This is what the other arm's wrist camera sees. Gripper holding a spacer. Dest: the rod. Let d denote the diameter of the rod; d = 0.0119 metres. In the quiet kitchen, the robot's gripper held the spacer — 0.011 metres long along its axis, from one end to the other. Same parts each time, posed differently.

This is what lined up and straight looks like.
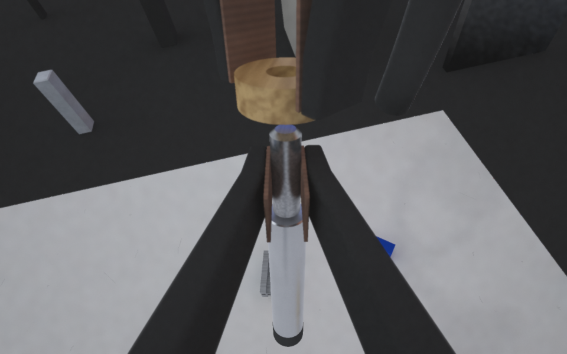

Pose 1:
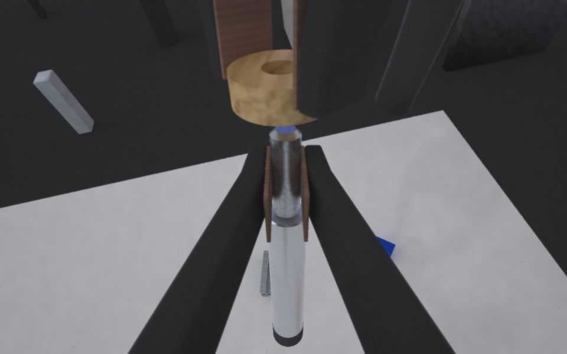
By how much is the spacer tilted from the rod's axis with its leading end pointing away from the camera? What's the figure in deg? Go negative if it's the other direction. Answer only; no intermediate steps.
+4
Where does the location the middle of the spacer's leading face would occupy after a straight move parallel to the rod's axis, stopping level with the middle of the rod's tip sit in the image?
(282, 135)
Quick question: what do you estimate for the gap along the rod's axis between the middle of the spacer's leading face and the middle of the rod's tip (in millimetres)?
12.6 mm
